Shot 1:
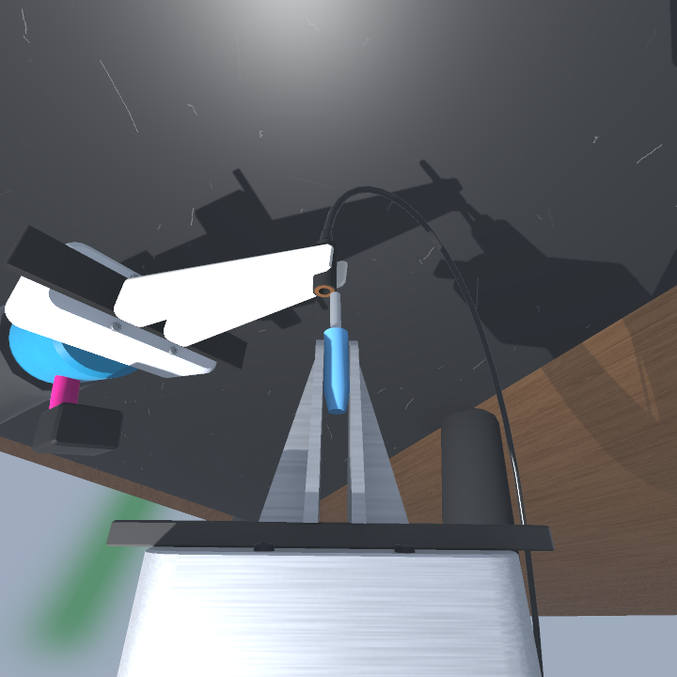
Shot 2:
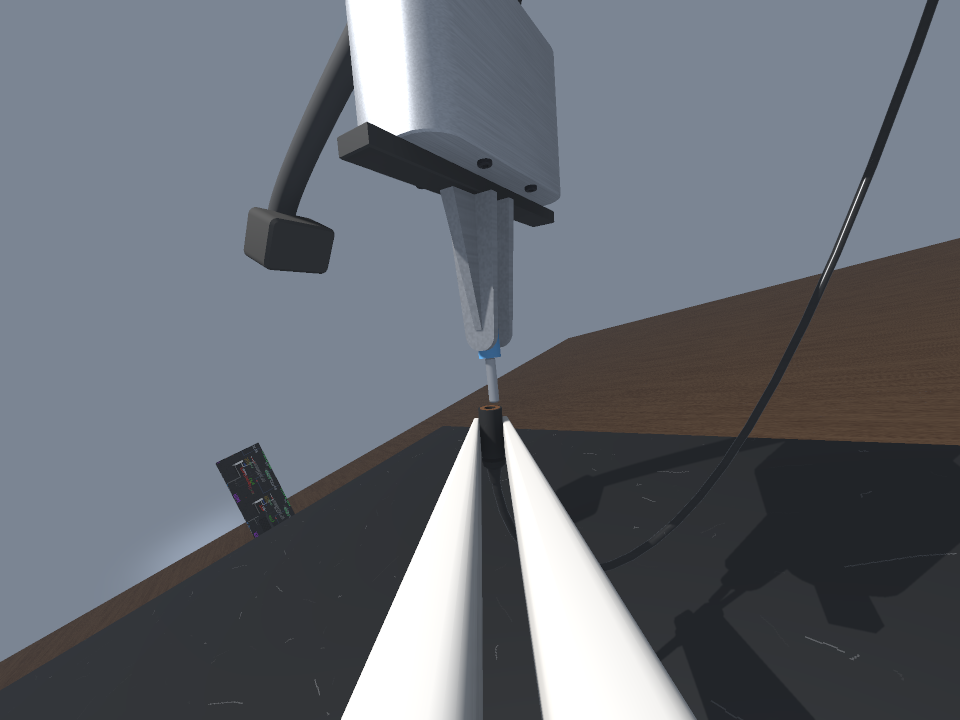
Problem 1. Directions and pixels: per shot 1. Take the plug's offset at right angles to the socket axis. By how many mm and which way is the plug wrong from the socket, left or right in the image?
4.2 mm right
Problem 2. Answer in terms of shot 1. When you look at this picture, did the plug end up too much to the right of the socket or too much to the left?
right
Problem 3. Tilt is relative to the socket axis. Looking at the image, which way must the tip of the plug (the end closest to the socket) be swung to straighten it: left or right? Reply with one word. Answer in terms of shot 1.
right
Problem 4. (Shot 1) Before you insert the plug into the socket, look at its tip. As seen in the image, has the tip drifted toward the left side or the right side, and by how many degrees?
The left side, 1.6 degrees
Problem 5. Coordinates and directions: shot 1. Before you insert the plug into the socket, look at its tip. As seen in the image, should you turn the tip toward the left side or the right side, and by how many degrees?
The right side, 1.6 degrees
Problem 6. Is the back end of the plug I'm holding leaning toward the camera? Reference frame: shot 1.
Yes.
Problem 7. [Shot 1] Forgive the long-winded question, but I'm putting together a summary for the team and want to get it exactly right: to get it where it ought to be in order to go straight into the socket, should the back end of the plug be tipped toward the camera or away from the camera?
Away
